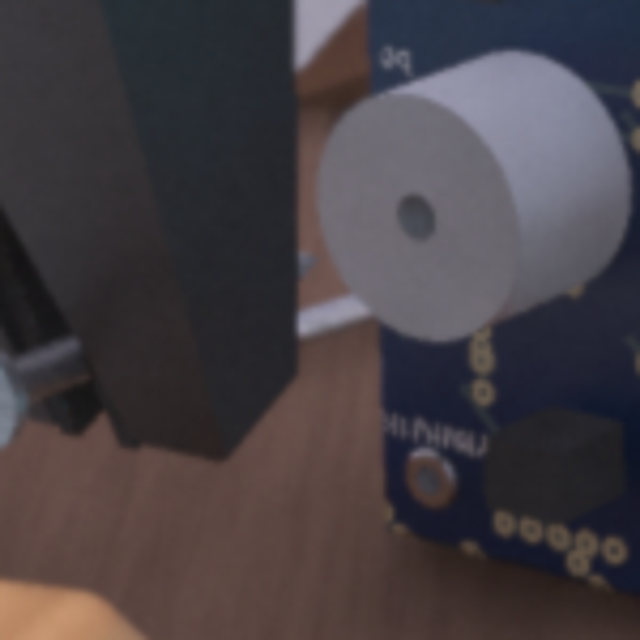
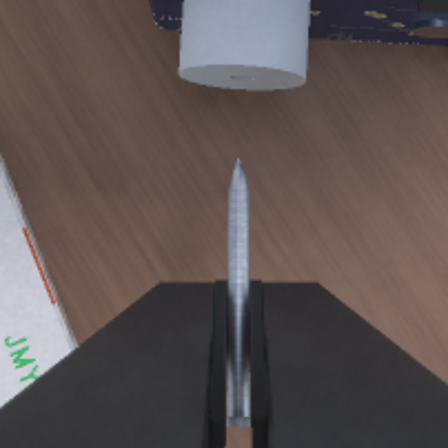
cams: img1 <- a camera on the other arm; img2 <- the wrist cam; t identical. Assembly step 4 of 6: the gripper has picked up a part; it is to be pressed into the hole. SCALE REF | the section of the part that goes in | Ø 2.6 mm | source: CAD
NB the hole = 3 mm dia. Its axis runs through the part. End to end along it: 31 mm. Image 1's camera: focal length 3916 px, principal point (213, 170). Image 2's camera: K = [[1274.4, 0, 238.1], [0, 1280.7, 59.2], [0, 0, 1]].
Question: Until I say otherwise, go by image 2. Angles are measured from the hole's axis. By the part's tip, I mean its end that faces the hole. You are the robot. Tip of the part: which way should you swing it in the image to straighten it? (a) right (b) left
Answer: a
